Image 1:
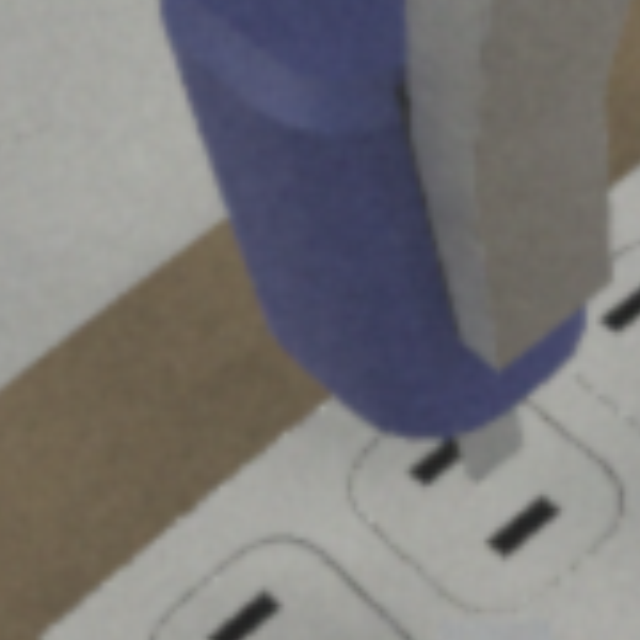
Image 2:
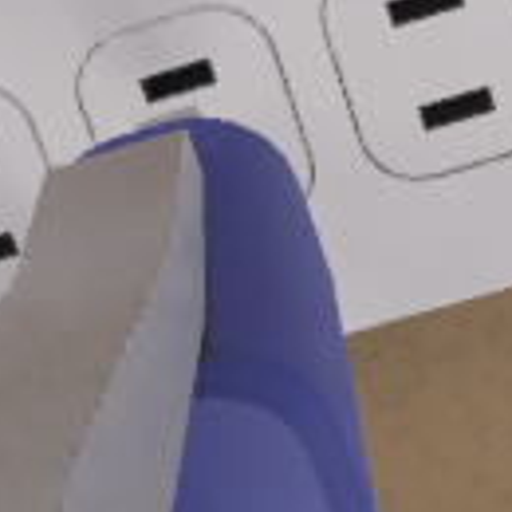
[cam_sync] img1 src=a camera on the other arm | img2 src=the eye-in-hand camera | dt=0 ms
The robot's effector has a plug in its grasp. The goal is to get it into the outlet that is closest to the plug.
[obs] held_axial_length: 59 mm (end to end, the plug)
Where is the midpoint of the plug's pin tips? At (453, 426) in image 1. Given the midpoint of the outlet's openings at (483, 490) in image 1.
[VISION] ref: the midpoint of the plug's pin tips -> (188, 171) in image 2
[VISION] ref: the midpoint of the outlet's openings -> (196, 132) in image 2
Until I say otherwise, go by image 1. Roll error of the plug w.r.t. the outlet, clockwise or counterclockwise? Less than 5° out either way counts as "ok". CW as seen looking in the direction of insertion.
ok
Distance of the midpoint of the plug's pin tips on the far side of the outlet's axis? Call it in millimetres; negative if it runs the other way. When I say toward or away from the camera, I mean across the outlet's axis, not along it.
0.6
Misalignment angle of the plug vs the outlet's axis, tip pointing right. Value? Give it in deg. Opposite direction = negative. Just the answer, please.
-0.7
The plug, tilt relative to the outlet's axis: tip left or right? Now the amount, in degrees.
Left, 0.7°
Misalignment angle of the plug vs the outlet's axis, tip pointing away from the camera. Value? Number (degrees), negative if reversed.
1.0
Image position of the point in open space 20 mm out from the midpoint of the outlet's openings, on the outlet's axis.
(451, 373)
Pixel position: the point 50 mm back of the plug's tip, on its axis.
(362, 49)
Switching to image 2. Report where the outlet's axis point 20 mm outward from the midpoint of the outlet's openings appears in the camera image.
(199, 217)
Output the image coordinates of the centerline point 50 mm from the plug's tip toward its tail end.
(199, 473)
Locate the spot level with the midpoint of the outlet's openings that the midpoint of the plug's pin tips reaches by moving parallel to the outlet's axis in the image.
(187, 126)
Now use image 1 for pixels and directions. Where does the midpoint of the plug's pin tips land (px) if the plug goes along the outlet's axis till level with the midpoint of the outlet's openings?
(471, 489)
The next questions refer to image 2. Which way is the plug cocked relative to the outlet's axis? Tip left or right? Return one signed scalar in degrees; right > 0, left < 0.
-0.4
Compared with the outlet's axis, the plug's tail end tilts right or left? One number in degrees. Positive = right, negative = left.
0.4
